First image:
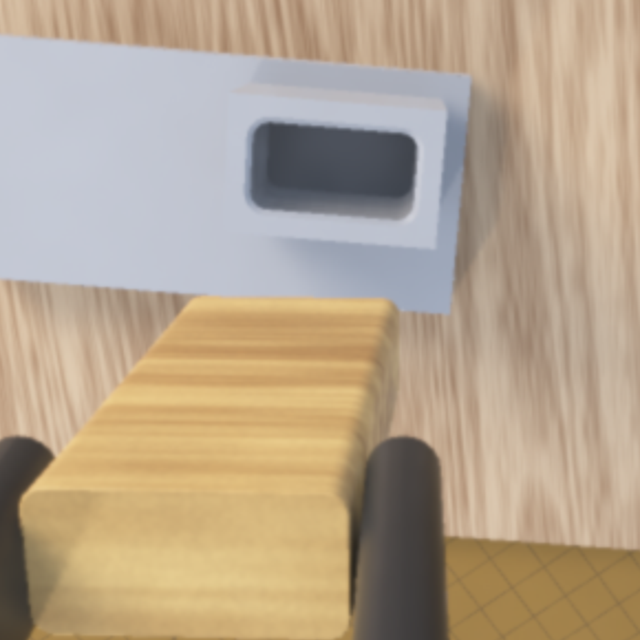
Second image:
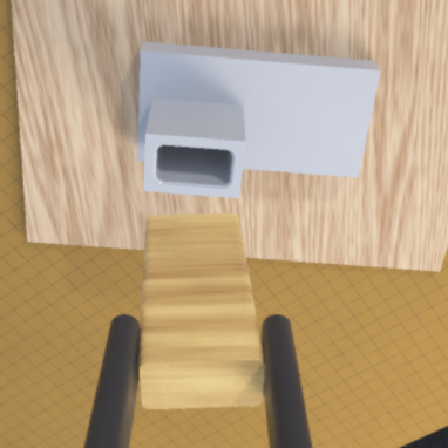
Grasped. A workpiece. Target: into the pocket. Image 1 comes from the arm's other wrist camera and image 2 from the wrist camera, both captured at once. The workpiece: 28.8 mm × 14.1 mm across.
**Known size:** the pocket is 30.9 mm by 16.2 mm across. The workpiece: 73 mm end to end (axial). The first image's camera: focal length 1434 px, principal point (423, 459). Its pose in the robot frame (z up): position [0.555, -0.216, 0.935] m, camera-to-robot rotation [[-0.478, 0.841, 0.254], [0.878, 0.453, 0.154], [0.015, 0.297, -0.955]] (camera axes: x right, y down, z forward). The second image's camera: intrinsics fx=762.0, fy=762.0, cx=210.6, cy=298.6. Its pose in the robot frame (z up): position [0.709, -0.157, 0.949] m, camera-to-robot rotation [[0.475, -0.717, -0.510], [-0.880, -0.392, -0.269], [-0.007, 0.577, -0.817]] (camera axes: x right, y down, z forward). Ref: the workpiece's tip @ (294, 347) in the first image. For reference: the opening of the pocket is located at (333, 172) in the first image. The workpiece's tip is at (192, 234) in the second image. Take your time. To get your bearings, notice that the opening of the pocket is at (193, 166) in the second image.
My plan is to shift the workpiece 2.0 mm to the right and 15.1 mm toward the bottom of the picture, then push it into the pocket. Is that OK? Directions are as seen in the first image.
No. That move goes the wrong way. Swing the workpiece's tail end 3.3 degrees to the right and 2.2 degrees toward the top of the picture, pivoting on its tip. Twist it 4.6 degrees clockwise, as seen from its tail end. Shift the workpiece 2.0 mm to the right and 15.1 mm toward the top of the picture. Then slide it straight in.
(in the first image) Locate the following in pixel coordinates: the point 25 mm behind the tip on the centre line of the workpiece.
(267, 402)
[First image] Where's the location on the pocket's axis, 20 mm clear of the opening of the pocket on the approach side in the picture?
(328, 184)
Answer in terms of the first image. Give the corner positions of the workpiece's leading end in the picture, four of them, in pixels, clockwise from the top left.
(186, 295), (399, 298), (400, 399), (191, 396)
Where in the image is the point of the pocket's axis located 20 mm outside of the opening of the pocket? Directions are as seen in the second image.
(192, 189)
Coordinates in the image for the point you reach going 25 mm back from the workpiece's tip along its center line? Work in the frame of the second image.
(195, 275)
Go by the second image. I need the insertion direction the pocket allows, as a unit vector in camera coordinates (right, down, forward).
[0.01, -0.58, 0.82]
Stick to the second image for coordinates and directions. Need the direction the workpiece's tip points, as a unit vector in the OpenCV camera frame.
[-0.05, -0.54, 0.84]
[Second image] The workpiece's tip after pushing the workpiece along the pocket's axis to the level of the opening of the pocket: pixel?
(198, 131)
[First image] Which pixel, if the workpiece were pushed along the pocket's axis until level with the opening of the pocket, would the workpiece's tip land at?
(324, 253)
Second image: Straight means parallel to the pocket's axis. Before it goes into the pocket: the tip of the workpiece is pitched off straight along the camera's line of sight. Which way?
Away from the lens
